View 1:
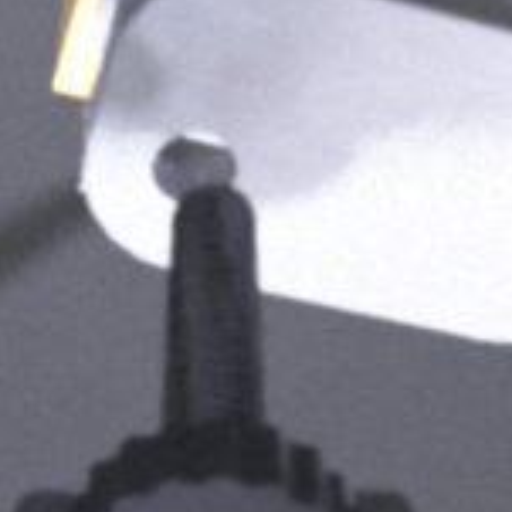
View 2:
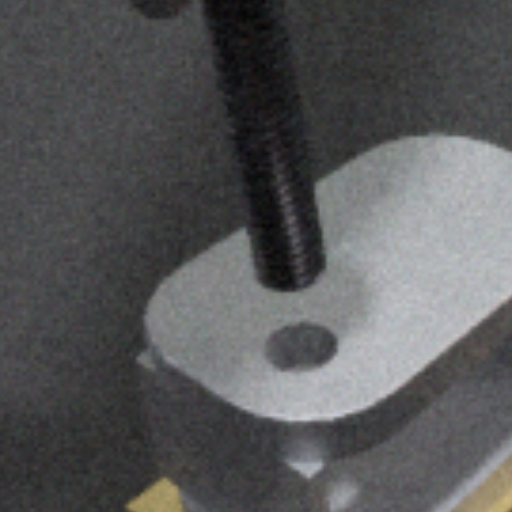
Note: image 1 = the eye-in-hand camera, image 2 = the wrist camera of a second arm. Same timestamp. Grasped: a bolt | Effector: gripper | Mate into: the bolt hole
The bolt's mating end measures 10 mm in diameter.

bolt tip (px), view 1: (213, 217)
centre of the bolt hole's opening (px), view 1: (193, 170)
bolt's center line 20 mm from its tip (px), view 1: (213, 328)
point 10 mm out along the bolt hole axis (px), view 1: (195, 219)
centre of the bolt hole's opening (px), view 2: (300, 347)
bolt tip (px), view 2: (291, 271)
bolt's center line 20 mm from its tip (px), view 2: (268, 144)
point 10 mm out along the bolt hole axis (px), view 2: (293, 289)
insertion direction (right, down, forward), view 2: [0.09, 0.85, 0.53]
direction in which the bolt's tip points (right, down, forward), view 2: [0.14, 0.84, 0.53]
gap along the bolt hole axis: 11 mm
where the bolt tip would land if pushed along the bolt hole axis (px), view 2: (299, 336)
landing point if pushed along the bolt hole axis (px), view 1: (210, 161)
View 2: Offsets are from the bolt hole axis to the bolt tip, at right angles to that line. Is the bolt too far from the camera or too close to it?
Too far from the camera, by 2 mm.
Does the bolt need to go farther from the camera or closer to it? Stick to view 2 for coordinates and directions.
Closer to the camera, by 2 mm.
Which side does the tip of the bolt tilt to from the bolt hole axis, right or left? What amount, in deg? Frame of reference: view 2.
3° right
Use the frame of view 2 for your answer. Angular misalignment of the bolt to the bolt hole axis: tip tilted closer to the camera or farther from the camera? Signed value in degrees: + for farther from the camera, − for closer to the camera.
0
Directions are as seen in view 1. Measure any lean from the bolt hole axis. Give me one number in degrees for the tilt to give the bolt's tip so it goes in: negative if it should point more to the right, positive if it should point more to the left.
+2°
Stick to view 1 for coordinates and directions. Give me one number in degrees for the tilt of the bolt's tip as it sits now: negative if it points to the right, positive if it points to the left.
-2°
